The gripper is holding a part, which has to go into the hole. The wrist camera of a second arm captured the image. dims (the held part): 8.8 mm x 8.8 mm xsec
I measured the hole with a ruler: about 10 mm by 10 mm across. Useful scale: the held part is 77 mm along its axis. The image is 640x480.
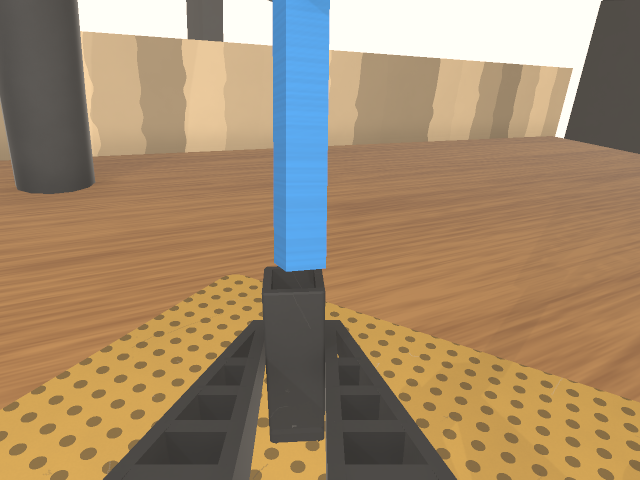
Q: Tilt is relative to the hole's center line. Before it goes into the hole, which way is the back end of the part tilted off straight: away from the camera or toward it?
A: The back end is tilted 13° away from the camera.
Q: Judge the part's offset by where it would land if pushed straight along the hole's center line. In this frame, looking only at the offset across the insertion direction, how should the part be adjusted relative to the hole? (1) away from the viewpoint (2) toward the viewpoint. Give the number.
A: 1
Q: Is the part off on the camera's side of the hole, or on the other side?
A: the camera's side
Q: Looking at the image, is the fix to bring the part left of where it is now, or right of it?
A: The fix is to bring it left.
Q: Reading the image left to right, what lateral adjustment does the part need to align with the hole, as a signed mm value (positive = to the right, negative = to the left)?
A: -1 mm
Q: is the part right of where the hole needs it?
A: yes
